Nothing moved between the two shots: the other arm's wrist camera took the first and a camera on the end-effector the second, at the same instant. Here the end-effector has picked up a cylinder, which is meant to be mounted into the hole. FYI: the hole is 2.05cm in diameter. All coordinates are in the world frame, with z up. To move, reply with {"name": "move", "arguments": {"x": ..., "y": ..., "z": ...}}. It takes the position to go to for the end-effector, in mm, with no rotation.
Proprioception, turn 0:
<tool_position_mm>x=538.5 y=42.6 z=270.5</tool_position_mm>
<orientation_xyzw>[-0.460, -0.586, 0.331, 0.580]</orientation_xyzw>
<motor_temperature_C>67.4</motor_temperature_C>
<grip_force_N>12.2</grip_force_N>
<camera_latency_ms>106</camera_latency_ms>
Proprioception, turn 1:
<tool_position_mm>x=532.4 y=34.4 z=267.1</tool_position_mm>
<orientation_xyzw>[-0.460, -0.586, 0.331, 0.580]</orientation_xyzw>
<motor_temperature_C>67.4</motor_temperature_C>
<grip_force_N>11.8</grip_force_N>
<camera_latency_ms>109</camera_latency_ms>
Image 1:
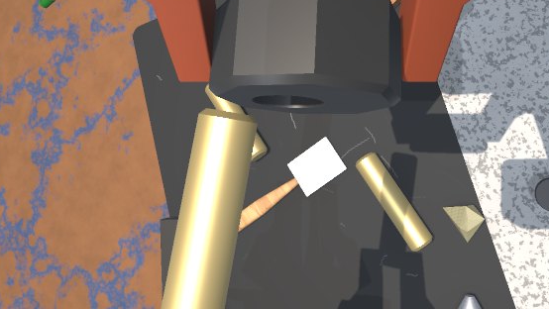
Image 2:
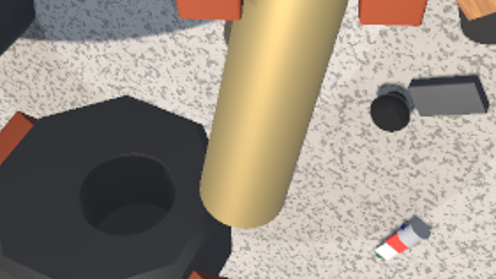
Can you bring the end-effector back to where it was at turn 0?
{"name": "move", "arguments": {"x": 538.5, "y": 42.6, "z": 270.5}}
